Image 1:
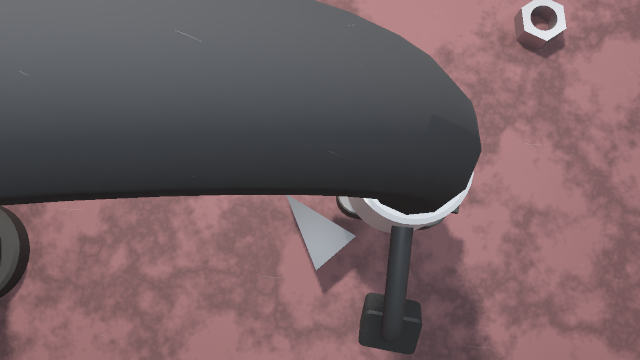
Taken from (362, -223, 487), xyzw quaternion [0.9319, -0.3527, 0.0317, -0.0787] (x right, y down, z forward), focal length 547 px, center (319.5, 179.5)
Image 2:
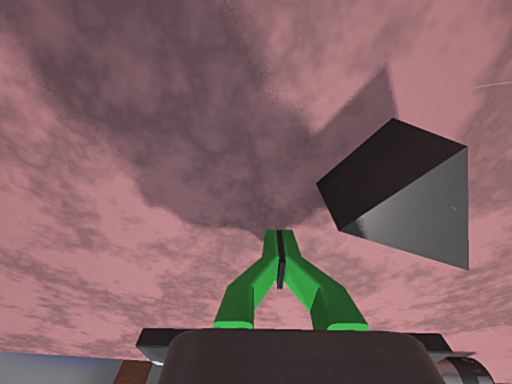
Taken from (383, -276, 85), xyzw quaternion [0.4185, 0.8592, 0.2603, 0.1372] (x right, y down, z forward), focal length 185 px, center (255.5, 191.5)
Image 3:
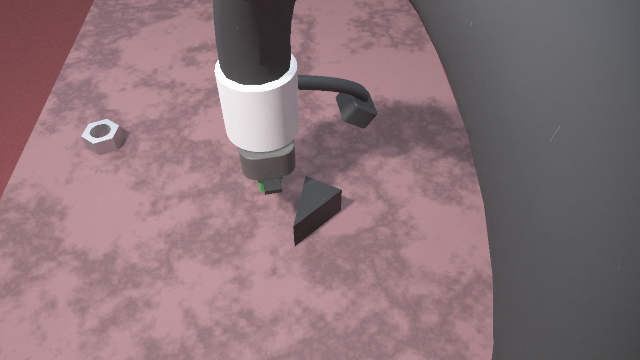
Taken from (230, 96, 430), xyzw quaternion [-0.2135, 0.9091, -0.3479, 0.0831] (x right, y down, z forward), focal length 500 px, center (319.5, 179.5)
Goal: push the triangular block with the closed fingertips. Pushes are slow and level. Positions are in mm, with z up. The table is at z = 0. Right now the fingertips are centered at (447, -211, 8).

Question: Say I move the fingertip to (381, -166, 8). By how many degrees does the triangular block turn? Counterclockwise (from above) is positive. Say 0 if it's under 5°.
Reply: 29
